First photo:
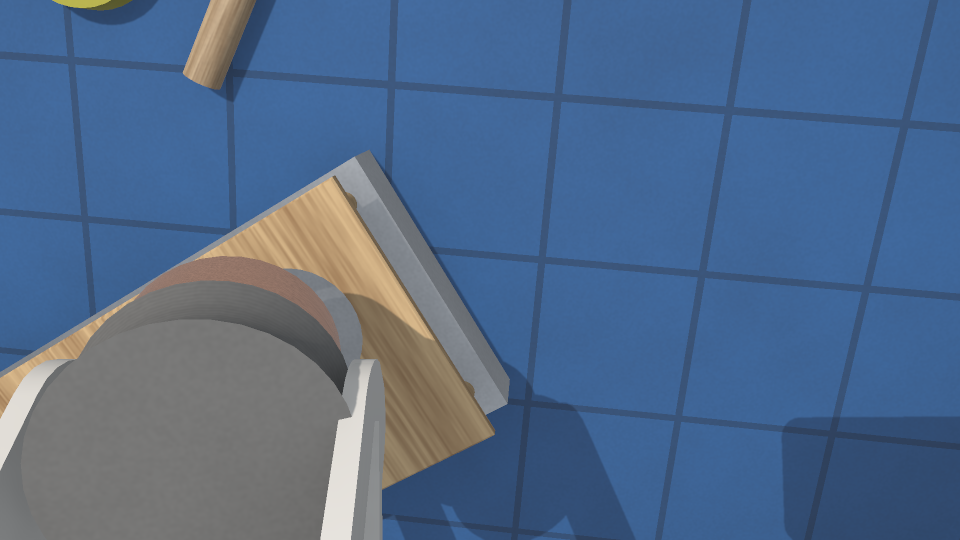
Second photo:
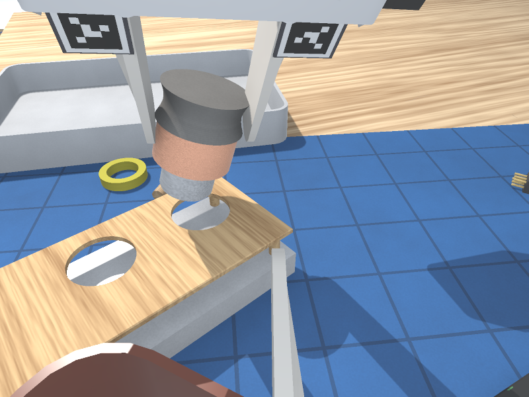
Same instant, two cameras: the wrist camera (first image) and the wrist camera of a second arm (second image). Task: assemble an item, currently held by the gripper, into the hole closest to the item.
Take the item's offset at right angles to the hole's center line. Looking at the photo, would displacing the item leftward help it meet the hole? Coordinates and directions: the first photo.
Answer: No
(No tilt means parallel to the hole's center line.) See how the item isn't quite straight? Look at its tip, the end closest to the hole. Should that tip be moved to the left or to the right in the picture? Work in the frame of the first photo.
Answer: Right
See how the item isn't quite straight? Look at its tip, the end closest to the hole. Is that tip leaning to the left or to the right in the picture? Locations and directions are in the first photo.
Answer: Left
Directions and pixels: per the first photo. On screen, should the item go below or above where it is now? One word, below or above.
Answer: below
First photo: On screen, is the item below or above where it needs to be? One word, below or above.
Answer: above
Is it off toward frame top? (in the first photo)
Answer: Yes
